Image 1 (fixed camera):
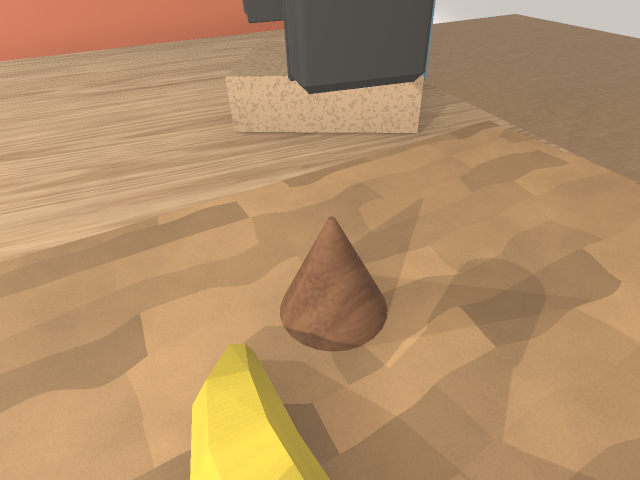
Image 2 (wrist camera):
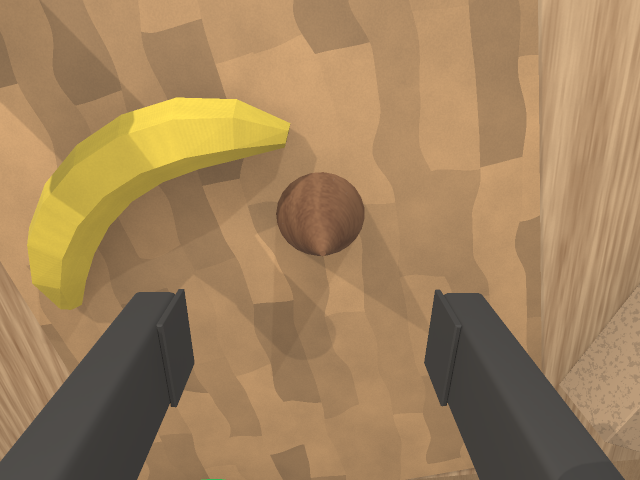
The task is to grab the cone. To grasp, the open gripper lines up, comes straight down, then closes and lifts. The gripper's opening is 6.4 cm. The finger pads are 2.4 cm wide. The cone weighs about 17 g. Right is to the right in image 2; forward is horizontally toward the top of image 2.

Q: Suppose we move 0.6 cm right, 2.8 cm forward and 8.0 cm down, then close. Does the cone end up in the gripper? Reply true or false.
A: false

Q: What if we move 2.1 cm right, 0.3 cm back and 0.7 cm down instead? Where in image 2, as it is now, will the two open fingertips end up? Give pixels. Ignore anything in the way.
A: (271, 320) and (493, 321)

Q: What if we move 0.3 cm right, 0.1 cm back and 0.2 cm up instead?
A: (198, 333) and (439, 333)

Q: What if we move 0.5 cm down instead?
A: (195, 315) and (423, 315)

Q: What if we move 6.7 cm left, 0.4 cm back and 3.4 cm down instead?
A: (26, 279) and (211, 280)

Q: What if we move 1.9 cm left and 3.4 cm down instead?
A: (162, 268) and (346, 269)

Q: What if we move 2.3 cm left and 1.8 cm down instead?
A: (131, 293) and (339, 293)

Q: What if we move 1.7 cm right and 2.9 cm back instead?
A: (261, 408) and (475, 407)
